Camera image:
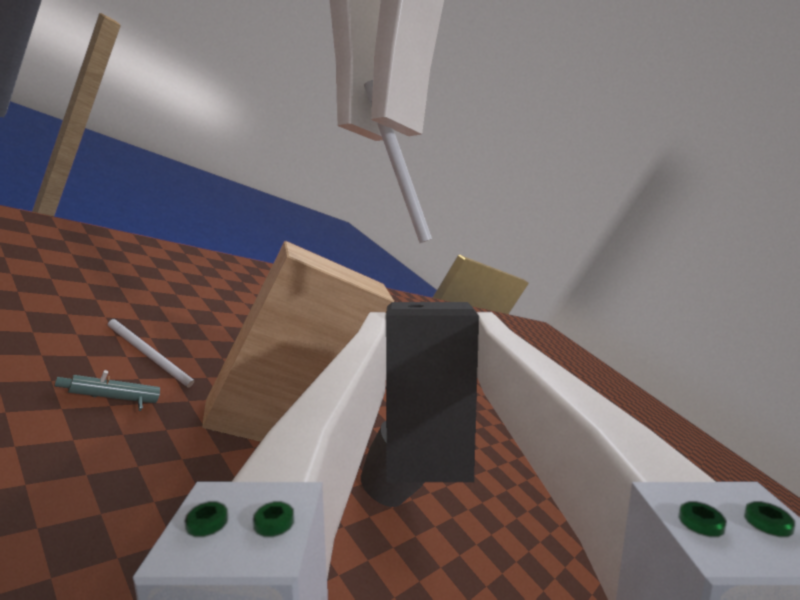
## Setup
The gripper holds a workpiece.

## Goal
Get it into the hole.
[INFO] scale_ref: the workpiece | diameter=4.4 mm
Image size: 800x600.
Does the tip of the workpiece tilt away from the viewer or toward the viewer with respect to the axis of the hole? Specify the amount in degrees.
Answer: 7° toward
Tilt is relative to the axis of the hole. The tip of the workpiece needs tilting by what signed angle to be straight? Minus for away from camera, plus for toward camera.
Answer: -7°
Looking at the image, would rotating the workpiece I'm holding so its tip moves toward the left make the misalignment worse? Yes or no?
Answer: No
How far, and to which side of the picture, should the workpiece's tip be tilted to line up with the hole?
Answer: 20° to the left
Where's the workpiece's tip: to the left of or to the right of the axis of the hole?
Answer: right
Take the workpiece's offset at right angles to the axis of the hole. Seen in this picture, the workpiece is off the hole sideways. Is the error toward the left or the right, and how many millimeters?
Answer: Toward the right, 3.2 mm
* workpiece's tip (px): (425,241)
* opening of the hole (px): (415,305)
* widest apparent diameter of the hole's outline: 15 px
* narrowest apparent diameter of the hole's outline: 3 px
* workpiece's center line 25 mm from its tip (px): (400,169)
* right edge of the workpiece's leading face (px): (432,238)
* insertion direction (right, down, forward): [0.00, 0.98, 0.18]
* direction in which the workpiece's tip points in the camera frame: [0.34, 0.94, 0.04]
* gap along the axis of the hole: 21.7 mm
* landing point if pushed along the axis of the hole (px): (425,305)
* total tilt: 21°
